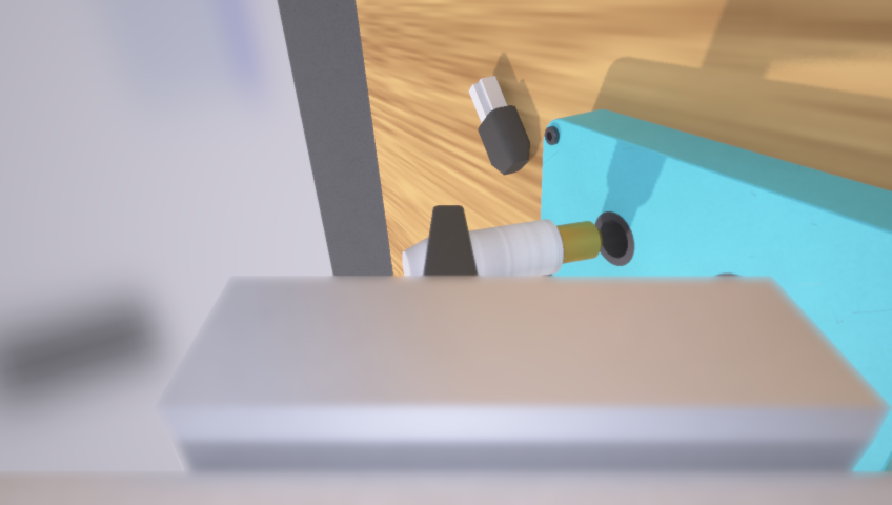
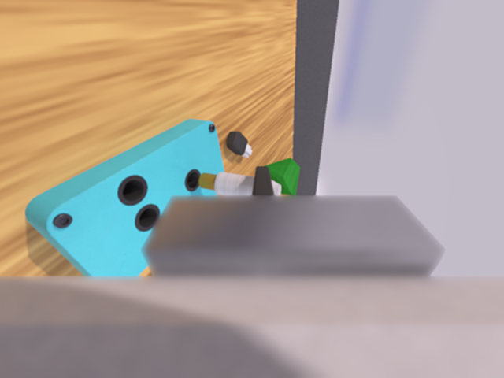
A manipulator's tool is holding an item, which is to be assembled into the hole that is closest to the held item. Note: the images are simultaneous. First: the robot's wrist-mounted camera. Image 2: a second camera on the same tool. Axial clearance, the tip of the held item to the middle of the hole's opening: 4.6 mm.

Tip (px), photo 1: [594, 238]
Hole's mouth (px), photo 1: [613, 239]
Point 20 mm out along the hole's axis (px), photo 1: [555, 258]
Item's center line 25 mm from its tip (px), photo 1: [512, 252]
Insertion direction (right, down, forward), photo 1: [0.90, -0.27, 0.35]
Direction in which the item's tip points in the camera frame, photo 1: [0.96, -0.16, 0.23]
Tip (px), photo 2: [200, 180]
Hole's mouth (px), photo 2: [193, 180]
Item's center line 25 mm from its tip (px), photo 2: [235, 185]
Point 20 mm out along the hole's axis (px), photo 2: [217, 186]
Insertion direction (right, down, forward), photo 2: [-0.90, -0.22, 0.38]
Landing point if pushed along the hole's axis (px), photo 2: [195, 178]
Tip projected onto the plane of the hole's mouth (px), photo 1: [607, 234]
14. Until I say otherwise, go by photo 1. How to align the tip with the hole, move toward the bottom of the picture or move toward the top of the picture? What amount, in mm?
Down, 2 mm
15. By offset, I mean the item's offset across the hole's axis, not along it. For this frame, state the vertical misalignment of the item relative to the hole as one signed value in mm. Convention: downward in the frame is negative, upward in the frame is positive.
+2 mm
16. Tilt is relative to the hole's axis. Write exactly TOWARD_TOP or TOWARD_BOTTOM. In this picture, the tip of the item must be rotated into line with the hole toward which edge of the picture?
TOWARD_TOP
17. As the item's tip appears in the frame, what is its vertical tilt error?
Tip tilted down
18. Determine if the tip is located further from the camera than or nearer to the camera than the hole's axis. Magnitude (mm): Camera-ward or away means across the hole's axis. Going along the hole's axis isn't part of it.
Further, 2 mm
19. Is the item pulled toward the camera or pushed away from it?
pushed
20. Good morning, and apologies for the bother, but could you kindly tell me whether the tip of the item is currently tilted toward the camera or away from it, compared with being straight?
Toward
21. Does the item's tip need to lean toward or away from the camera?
It needs to lean away from the camera.
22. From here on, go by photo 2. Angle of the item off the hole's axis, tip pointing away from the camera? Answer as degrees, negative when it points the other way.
-9
